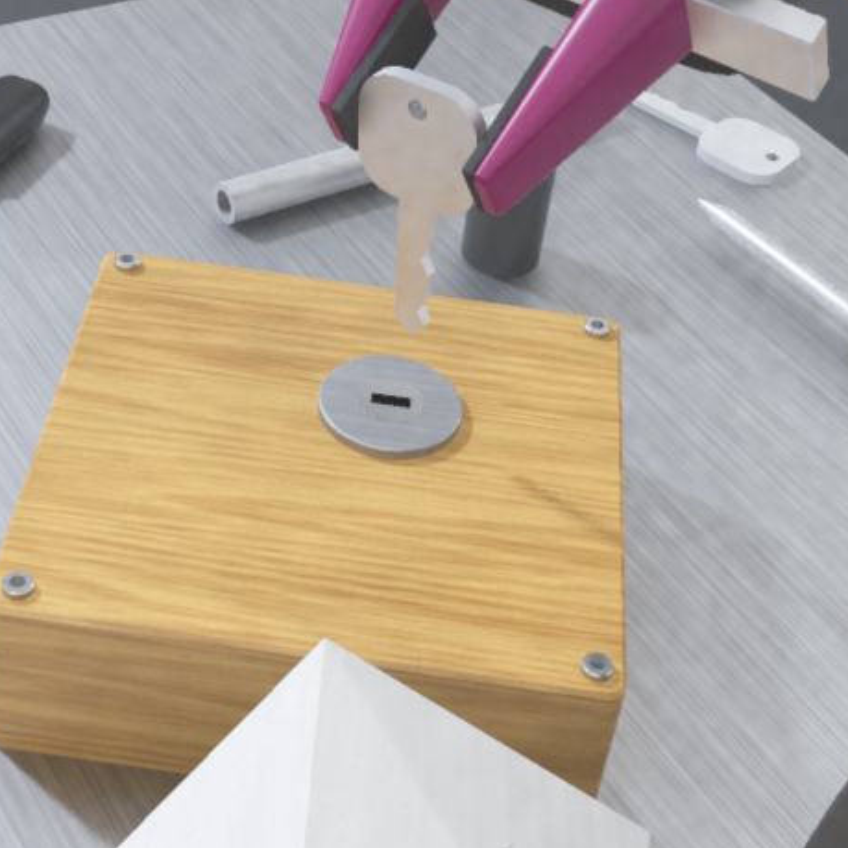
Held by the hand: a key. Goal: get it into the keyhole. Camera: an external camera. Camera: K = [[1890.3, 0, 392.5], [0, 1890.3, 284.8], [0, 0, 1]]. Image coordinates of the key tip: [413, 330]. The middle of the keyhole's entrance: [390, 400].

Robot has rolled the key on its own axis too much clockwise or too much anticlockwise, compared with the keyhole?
clockwise
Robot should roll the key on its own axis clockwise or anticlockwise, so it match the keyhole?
anticlockwise
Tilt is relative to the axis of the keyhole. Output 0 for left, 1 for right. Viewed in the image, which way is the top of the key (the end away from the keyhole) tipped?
0
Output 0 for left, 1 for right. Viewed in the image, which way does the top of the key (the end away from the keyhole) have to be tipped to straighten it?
1
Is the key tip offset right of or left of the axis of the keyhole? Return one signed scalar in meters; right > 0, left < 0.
0.002
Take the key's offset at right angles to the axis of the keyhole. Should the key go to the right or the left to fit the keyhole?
It should go to the left.
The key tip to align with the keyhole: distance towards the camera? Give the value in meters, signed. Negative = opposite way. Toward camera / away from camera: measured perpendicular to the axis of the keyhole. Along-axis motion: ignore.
-0.001
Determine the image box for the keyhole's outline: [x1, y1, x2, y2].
[370, 392, 411, 408]
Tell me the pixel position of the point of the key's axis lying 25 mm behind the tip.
[417, 223]
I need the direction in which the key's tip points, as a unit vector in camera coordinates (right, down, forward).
[-0.03, 0.80, 0.60]
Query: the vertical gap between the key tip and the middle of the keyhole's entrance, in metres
0.019
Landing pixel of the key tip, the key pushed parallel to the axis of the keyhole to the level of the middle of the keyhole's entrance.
[402, 404]
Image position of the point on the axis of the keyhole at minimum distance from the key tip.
[401, 326]
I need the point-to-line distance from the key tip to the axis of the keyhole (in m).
0.002
